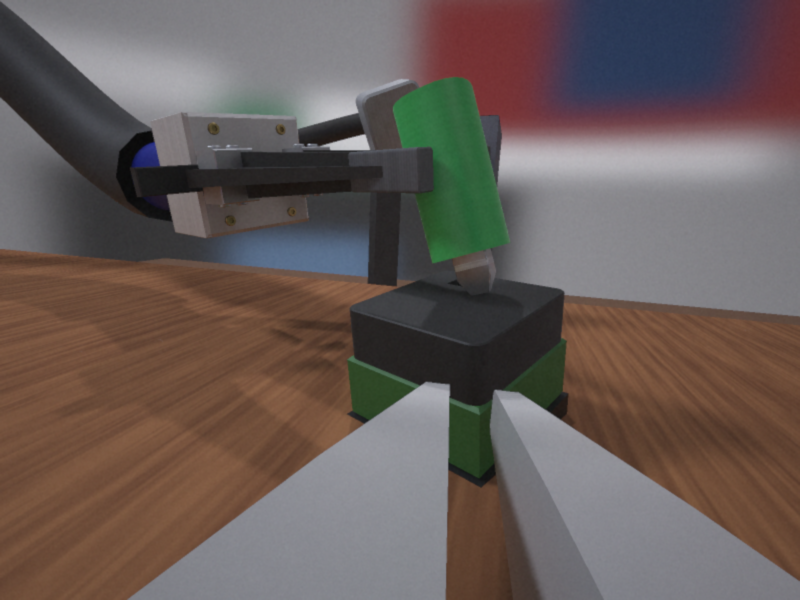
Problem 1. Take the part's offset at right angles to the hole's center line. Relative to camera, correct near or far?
Far

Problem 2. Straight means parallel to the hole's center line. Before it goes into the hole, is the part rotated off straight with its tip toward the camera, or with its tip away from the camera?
It's rotated with its tip toward the camera.

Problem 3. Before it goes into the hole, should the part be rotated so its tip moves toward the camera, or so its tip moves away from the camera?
It should be rotated so its tip moves away from the camera.

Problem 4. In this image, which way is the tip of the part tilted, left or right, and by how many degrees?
Right, 14 degrees

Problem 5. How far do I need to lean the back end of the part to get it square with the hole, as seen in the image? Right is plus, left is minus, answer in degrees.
14°

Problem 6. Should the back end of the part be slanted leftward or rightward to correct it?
It should be slanted rightward.

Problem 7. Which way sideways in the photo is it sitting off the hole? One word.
right
